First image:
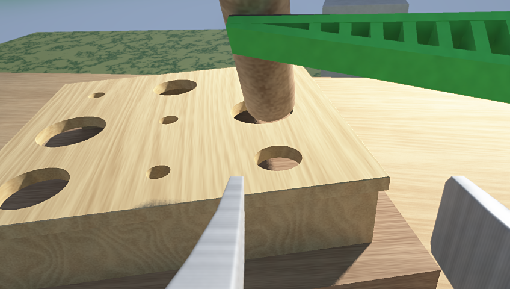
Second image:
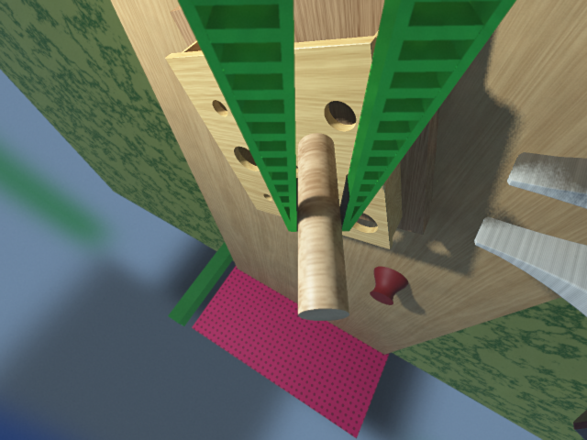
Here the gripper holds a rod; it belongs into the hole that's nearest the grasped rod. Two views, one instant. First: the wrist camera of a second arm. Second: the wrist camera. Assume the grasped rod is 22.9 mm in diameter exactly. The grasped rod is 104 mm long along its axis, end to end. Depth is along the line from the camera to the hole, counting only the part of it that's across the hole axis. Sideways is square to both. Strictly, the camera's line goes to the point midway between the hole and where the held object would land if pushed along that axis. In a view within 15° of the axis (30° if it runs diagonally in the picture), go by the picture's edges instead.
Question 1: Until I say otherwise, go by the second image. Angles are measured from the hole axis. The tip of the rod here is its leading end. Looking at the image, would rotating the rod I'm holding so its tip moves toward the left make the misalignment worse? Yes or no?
Yes
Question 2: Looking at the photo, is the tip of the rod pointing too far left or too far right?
It's pointing too far left.
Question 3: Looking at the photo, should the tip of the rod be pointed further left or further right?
It should be pointed further right.
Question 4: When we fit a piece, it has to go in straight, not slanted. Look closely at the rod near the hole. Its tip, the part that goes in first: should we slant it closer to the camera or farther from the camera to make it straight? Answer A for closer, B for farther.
A
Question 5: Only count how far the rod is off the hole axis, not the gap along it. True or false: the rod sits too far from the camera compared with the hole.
True
